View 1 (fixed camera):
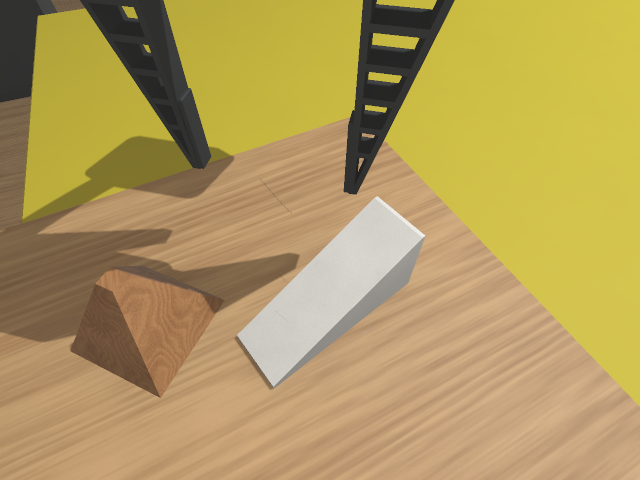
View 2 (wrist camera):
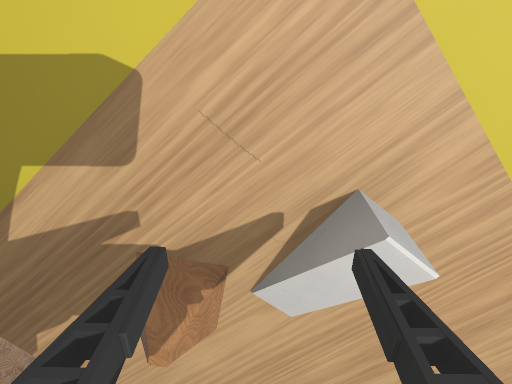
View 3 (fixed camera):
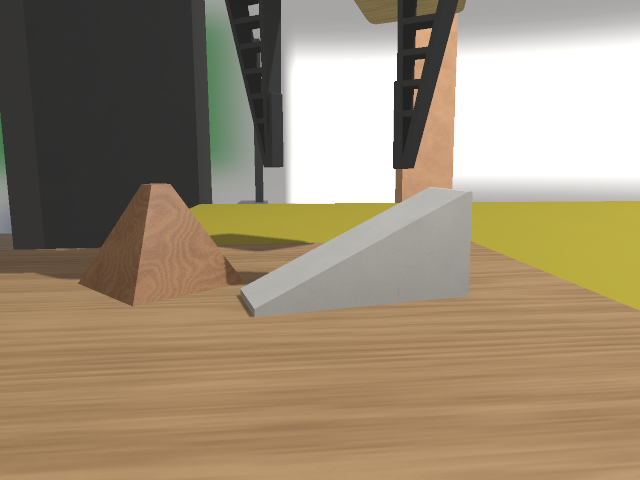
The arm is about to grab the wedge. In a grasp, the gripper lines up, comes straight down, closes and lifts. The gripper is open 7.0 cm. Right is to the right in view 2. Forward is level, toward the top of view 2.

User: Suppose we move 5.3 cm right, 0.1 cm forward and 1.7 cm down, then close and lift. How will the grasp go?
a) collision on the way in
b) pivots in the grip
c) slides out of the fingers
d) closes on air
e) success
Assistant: c
